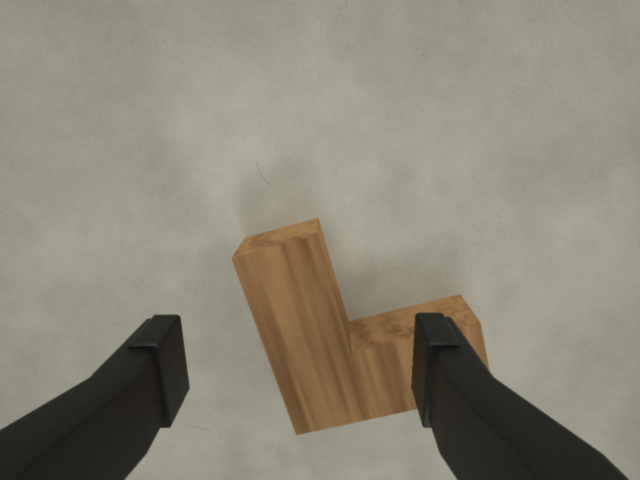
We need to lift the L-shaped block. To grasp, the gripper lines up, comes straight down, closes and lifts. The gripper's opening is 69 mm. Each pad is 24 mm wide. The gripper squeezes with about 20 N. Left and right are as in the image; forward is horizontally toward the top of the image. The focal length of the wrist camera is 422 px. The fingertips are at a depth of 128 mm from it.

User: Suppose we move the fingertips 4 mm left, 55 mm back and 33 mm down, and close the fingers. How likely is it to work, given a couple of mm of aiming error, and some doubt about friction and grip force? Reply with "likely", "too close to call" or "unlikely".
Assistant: unlikely

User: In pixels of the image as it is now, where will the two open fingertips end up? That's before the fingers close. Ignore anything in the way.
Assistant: [215, 422] and [380, 422]

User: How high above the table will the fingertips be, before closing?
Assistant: 10 mm

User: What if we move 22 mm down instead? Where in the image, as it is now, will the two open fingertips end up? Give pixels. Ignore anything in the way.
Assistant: [205, 319] and [401, 317]

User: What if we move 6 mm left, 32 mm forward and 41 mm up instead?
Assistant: [68, 325] and [431, 322]

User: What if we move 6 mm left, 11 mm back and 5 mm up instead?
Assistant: [164, 394] and [393, 393]

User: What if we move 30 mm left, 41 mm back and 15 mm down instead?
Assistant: [128, 425] and [314, 425]
